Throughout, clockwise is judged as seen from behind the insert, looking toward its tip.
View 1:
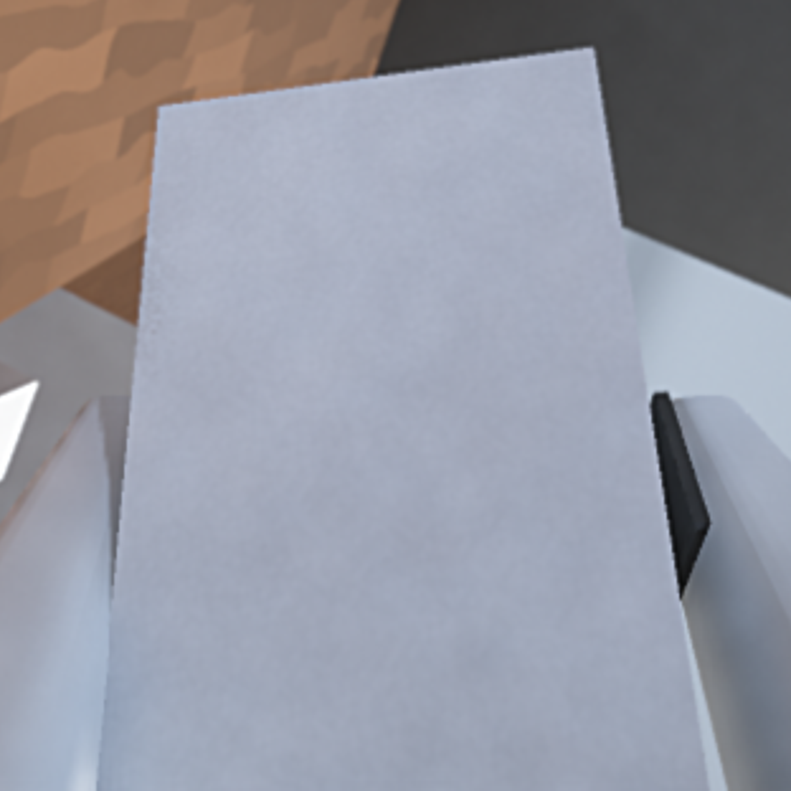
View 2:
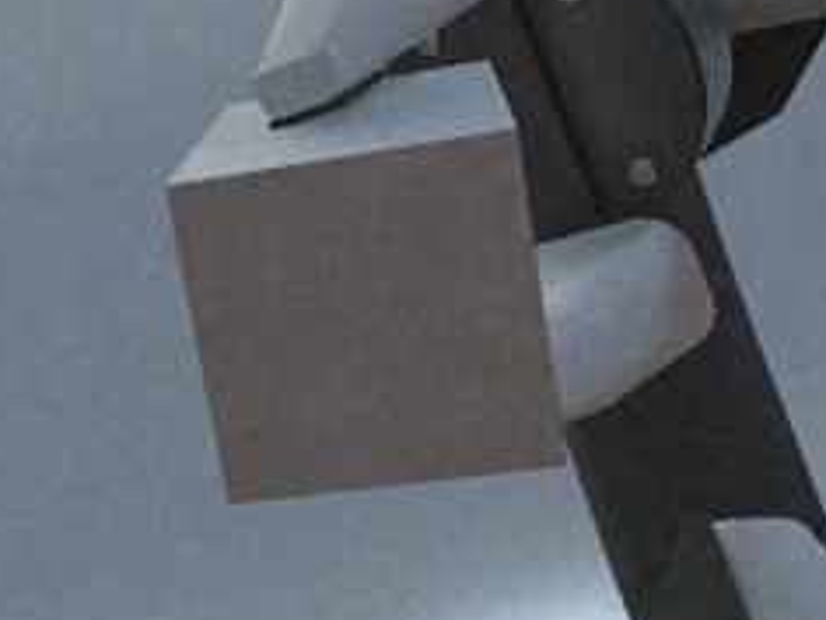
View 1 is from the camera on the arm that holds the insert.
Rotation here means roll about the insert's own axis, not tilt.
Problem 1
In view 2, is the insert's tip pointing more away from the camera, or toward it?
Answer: Toward

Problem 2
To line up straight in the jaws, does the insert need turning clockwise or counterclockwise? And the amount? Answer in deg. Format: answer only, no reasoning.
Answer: 13 degrees clockwise
